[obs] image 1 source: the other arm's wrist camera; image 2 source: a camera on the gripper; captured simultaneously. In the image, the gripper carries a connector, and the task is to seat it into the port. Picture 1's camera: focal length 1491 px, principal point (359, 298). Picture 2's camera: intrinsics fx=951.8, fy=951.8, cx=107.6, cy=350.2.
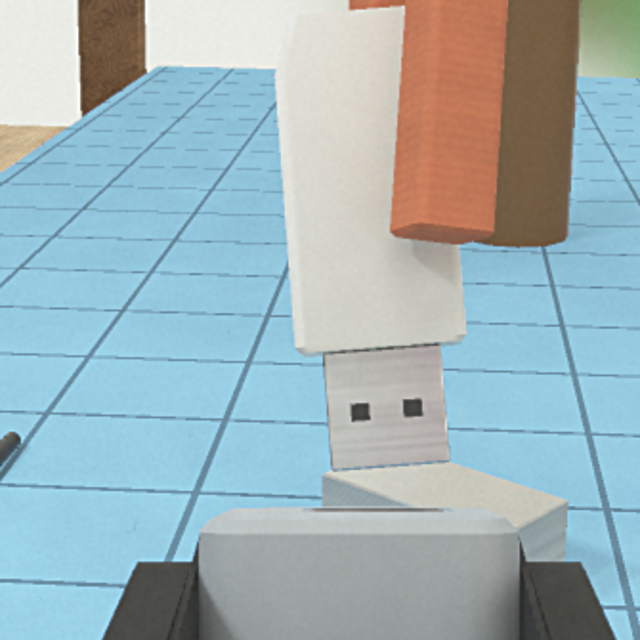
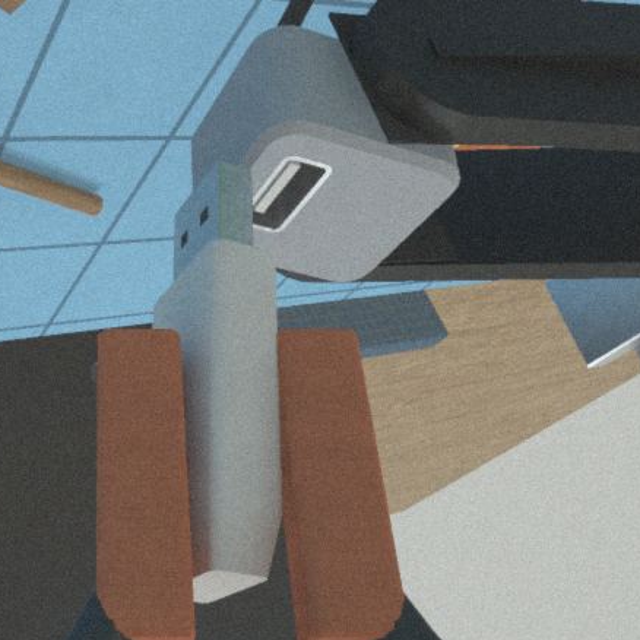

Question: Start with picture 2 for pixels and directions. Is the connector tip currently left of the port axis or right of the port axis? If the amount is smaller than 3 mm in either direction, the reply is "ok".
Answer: left

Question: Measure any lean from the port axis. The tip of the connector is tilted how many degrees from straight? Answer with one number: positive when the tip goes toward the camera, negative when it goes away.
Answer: +4°

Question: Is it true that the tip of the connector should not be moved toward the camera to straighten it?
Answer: Yes

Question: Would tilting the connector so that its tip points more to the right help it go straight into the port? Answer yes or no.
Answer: no

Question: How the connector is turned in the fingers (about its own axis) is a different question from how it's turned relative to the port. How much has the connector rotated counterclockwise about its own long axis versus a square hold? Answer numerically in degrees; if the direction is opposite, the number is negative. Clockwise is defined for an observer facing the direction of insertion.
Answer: -21

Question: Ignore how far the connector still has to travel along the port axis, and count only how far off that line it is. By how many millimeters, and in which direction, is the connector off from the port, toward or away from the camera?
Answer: 6.6 mm toward the camera

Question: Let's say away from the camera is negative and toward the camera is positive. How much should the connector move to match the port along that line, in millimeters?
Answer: -6.6 mm

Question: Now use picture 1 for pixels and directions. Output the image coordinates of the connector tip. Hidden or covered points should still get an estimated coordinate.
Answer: (391, 466)

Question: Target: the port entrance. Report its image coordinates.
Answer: (377, 510)

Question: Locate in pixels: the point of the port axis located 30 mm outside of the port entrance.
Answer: (376, 194)

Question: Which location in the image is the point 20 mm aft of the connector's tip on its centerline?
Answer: (375, 271)

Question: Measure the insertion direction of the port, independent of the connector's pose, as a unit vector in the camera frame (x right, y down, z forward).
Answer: [0.00, 0.99, -0.10]

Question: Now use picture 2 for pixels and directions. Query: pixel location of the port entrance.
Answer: (283, 195)

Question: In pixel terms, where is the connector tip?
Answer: (211, 192)

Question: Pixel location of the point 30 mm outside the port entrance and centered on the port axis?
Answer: (301, 409)

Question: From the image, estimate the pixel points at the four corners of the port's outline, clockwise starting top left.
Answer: (289, 158), (328, 169), (277, 230), (241, 220)

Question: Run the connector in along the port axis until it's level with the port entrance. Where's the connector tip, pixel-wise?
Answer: (210, 167)

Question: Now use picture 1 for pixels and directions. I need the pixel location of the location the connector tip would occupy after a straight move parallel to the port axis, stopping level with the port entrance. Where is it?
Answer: (391, 505)

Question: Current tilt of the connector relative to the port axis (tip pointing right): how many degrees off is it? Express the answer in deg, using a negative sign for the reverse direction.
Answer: 5

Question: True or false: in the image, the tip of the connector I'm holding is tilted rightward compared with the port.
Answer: True
